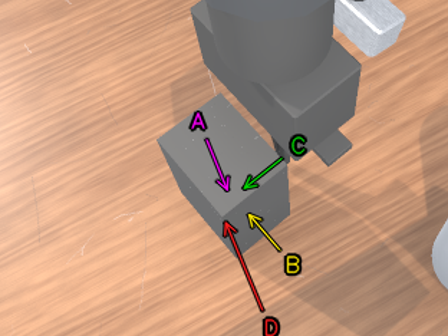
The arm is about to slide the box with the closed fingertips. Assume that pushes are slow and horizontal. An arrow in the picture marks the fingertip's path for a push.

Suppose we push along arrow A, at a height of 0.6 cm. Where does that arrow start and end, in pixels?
From (206, 139) to (227, 189)

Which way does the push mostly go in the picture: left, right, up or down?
down

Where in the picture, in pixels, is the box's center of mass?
(229, 180)

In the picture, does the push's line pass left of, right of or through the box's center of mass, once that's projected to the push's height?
Through it

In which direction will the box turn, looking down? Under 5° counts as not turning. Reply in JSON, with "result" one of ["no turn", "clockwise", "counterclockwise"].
{"result": "no turn"}
